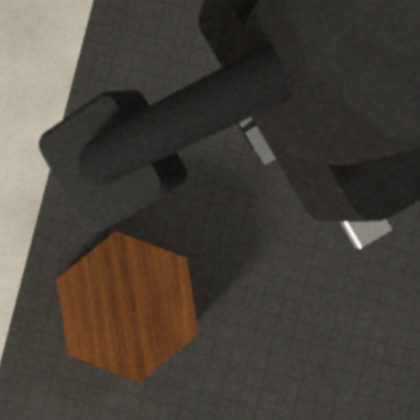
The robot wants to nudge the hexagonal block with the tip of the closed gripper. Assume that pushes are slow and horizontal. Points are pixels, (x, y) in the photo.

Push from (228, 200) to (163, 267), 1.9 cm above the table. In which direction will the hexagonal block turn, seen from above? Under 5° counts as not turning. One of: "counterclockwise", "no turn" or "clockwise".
no turn
